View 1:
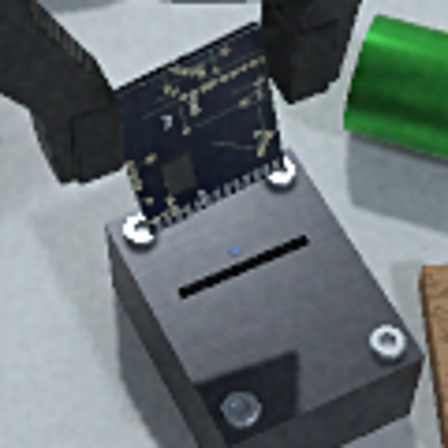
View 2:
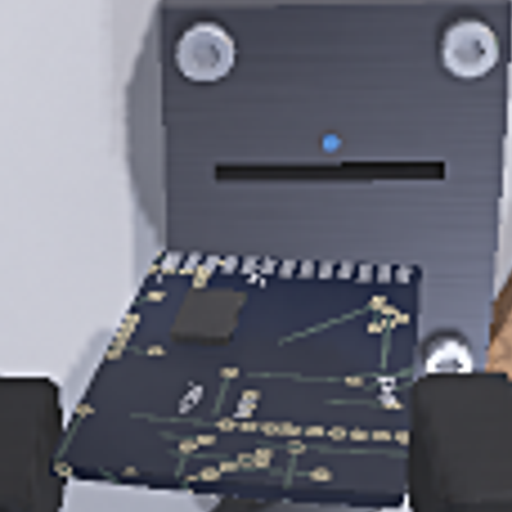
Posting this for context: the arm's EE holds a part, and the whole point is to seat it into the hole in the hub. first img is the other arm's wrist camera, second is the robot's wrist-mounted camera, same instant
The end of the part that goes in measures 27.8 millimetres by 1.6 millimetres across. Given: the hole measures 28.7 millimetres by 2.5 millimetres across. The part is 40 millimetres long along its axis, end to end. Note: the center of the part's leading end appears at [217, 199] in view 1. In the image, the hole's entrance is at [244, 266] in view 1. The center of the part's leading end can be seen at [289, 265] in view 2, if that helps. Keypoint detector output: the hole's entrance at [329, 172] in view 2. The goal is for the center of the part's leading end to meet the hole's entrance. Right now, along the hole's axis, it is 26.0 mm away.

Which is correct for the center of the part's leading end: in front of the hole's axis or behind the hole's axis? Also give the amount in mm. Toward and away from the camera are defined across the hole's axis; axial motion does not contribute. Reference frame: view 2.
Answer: In front, 1.6 mm

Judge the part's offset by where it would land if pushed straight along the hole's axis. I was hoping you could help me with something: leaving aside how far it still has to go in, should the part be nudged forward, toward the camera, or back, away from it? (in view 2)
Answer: back

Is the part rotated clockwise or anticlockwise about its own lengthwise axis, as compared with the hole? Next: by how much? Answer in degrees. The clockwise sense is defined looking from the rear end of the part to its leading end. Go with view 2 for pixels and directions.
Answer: 0°

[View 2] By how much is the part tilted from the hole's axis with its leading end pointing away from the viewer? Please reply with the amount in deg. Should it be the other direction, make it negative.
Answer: 4

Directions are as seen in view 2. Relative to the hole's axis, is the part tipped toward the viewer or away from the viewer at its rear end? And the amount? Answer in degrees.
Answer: Toward, 4°

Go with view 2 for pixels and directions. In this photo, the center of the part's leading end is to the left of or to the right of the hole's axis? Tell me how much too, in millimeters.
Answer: Left, 5.2 mm

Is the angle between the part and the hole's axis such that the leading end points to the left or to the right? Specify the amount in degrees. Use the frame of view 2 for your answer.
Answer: Right, 7°

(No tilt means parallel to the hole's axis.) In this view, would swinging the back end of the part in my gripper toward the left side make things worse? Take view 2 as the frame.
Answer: Yes
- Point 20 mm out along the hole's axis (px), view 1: [245, 211]
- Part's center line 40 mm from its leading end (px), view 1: [180, 61]
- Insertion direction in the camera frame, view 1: [0.00, 0.49, 0.87]
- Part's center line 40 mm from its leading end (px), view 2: [222, 487]
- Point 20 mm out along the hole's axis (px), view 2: [337, 248]
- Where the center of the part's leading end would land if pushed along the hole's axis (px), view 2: [286, 163]
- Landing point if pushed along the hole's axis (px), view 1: [217, 272]
